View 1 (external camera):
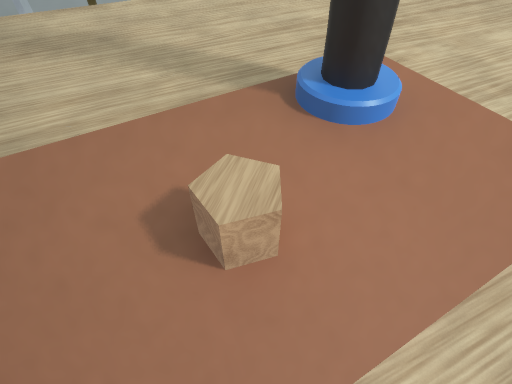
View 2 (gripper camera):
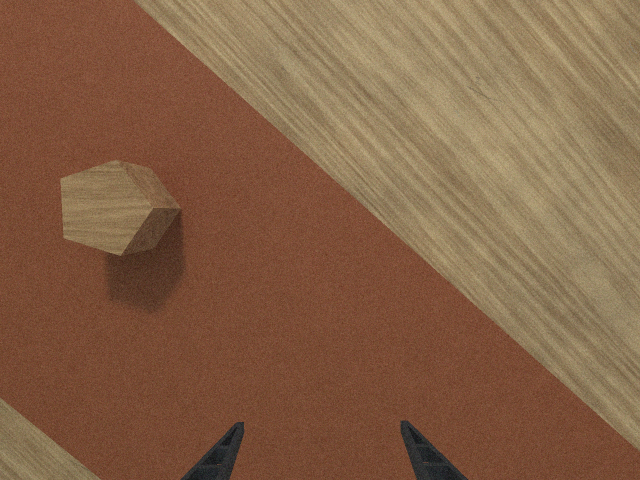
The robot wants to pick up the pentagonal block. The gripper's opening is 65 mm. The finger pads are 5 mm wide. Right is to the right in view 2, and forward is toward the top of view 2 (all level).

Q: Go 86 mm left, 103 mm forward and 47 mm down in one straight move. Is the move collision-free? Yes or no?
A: No
